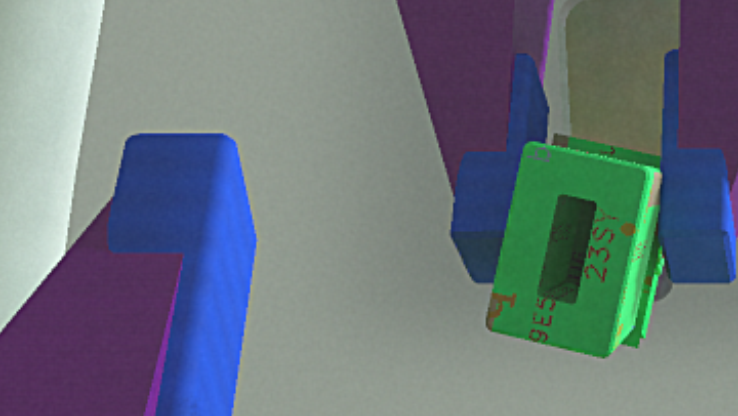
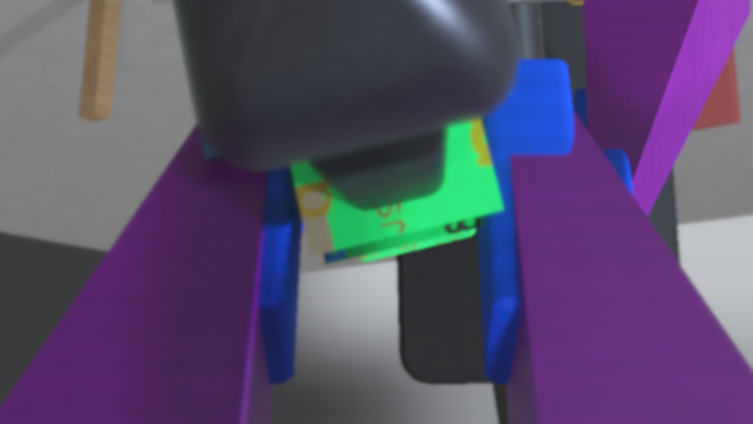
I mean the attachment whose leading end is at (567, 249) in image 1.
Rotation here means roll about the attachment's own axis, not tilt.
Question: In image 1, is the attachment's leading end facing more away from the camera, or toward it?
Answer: Toward

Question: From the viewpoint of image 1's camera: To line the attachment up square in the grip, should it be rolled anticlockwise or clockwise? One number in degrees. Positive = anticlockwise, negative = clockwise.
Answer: +13

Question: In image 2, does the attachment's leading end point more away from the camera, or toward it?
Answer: Away
